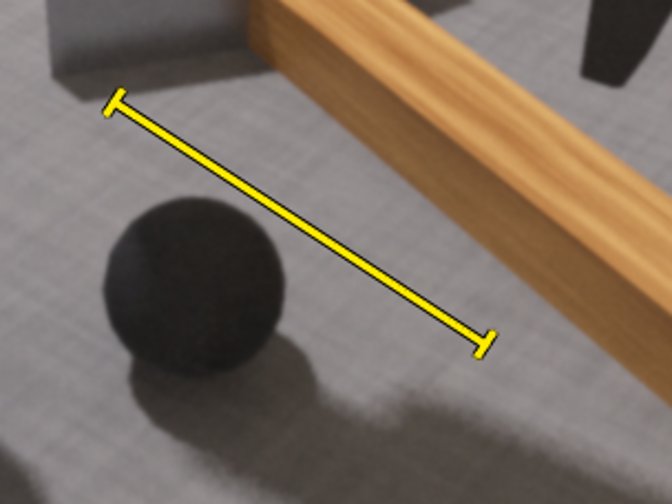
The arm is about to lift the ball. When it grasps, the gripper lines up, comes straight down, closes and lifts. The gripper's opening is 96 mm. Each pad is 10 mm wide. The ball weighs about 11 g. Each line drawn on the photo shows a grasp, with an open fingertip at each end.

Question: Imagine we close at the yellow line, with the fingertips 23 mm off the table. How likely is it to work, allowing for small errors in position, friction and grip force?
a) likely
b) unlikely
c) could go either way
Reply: b
